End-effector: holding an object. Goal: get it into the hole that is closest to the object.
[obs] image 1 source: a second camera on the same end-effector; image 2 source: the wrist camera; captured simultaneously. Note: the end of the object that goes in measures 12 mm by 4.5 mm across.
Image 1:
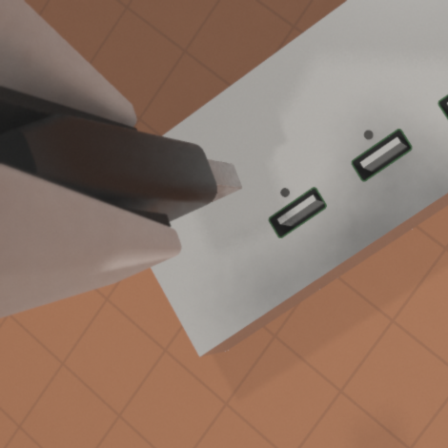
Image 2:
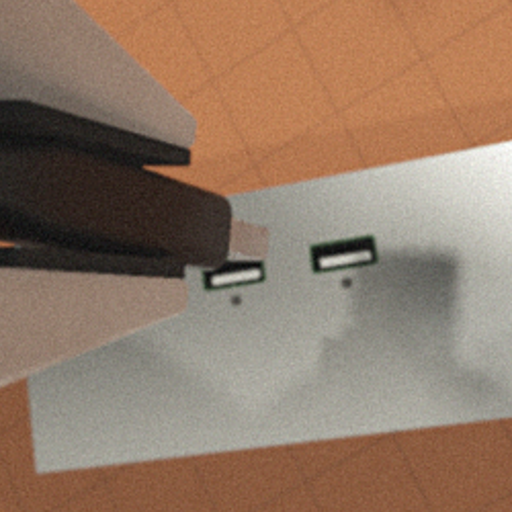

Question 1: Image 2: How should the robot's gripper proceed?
Tilt the object's rear end 3 deg down in the image, pivoting on its leading end. Turn it 10 deg counterclockwise, as seen from its rear end. Shift the object 0.08 cm up in the image. Then push it straight in.

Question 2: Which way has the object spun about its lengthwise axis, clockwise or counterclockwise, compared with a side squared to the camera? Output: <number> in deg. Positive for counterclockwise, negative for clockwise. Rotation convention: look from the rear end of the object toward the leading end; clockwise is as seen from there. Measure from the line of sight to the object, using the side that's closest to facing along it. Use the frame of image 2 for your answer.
12

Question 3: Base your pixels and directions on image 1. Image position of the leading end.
x=207, y=190

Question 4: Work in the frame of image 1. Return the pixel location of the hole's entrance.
x=297, y=212

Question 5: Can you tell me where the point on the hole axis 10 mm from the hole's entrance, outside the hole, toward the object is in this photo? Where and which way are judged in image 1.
x=279, y=209

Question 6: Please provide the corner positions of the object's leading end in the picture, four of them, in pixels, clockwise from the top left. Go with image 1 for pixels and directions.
x=171, y=191, x=233, y=163, x=243, y=188, x=181, y=216

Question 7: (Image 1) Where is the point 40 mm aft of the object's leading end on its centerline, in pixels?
x=57, y=174

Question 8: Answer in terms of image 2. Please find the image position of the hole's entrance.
x=343, y=254

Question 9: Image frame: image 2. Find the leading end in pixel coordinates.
x=229, y=243

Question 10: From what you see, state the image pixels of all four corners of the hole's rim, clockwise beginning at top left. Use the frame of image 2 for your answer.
x=310, y=246, x=373, y=235, x=376, y=262, x=313, y=272

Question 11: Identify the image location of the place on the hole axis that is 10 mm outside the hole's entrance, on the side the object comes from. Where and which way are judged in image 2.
x=321, y=251

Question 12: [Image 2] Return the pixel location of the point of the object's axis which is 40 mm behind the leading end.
x=30, y=192

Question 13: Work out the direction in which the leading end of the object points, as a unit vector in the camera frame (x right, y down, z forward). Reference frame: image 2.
[0.25, 0.11, 0.96]

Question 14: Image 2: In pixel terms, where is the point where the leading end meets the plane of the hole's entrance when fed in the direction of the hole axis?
x=341, y=258

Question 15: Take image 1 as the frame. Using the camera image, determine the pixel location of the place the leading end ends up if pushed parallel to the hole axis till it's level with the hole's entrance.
x=297, y=209
